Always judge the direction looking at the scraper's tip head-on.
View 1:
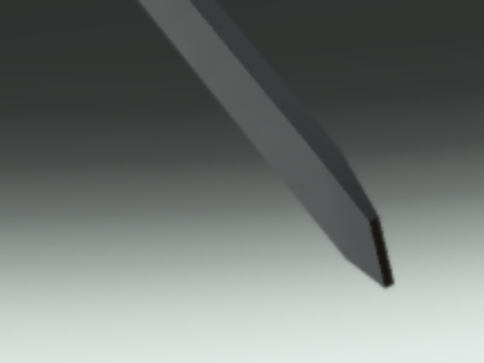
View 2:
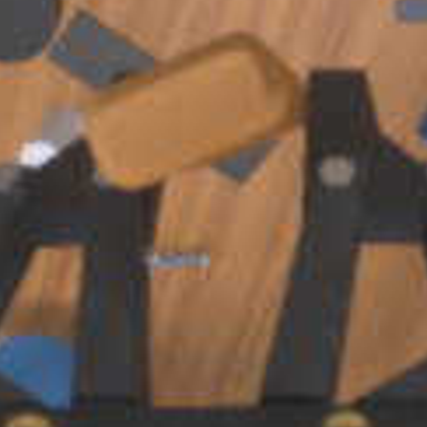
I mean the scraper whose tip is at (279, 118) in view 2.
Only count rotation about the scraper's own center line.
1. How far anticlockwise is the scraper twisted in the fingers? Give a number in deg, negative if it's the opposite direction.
-24
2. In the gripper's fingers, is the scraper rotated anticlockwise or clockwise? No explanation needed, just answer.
clockwise
